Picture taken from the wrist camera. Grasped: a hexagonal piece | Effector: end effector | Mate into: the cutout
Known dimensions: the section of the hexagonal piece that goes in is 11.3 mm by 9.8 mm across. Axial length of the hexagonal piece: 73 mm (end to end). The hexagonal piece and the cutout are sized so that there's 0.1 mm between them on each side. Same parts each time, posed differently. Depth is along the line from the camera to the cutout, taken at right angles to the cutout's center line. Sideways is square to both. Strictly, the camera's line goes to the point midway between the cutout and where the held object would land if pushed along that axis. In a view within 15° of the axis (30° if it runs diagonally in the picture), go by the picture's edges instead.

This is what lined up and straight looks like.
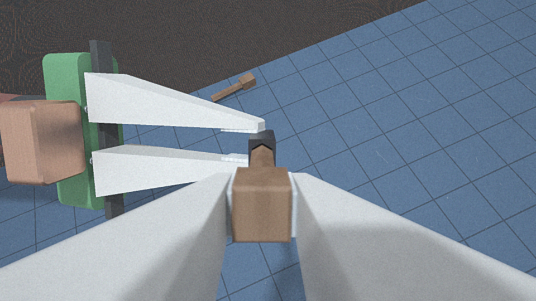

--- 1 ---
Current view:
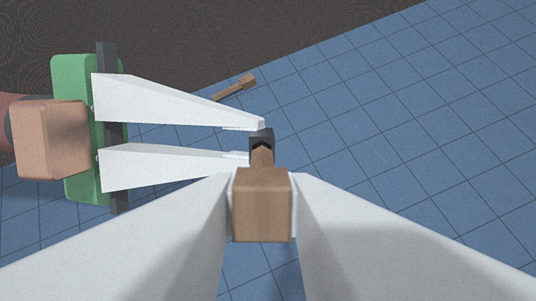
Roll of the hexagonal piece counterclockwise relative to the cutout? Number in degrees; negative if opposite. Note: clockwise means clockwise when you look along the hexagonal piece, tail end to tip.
0

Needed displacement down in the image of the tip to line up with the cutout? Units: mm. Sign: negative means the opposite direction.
0.0

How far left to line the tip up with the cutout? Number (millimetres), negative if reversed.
0.1

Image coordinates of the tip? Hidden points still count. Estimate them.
(262, 156)

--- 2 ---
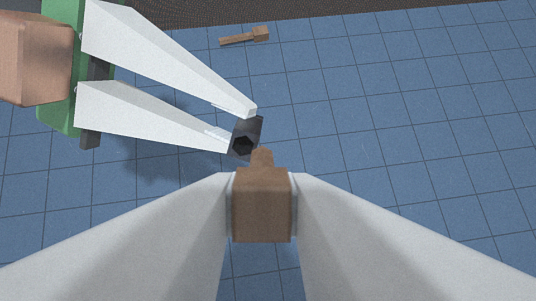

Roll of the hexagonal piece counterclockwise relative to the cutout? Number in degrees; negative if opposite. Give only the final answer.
17

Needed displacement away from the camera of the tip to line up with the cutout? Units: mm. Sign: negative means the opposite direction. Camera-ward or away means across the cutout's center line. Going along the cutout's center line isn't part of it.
-0.9

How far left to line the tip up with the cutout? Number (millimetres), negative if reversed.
10.2

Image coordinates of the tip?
(262, 156)

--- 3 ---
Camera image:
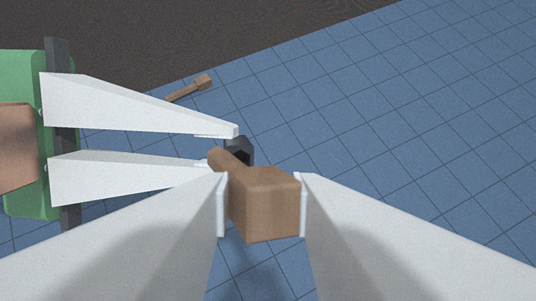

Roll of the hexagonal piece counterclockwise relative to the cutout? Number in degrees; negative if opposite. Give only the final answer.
1

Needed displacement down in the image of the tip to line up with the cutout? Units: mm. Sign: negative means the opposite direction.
3.7

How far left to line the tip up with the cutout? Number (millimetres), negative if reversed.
-11.4

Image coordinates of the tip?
(217, 157)

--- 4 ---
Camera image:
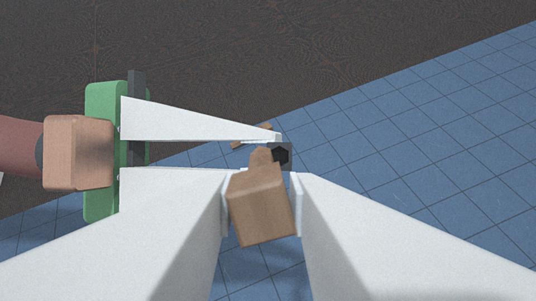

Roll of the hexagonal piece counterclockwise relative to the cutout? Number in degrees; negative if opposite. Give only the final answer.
16

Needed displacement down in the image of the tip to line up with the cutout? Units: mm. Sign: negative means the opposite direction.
0.0

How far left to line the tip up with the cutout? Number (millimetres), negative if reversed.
-8.2

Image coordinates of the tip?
(261, 156)

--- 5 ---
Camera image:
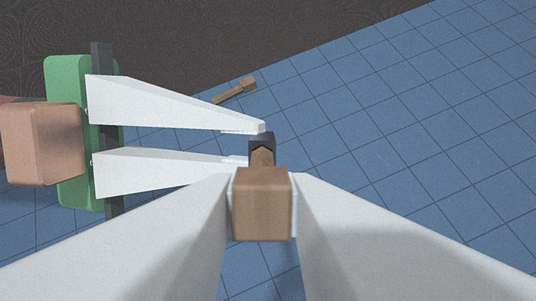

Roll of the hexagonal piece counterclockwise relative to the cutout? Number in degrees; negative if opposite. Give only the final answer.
0

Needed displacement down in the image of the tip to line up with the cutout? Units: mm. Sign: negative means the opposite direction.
0.0

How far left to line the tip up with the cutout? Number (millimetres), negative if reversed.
0.0

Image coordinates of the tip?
(262, 157)

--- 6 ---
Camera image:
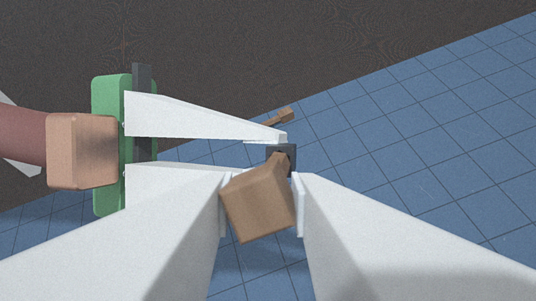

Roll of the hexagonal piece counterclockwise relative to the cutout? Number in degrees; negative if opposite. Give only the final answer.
23

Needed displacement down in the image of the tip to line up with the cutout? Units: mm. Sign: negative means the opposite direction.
0.0

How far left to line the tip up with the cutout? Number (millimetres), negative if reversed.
-0.1

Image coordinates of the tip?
(278, 162)

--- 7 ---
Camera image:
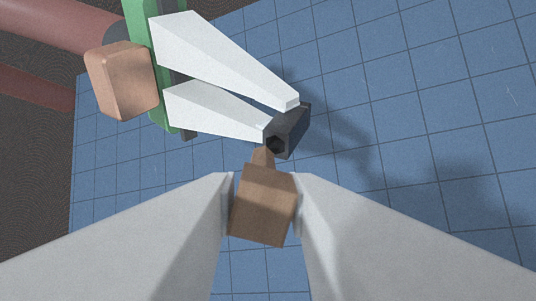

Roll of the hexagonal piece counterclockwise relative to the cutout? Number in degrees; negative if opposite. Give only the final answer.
-11

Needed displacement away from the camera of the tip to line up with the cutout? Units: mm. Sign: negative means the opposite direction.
-3.8

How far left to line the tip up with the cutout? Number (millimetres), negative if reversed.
-1.6

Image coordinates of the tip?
(262, 156)
